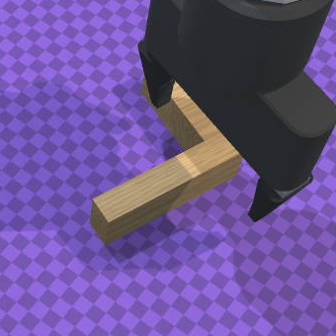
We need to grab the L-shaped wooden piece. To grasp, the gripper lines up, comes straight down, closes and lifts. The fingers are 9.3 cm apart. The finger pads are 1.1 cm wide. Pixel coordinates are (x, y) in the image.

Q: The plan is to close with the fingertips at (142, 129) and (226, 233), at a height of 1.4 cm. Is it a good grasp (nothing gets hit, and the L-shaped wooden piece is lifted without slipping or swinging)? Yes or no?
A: Yes
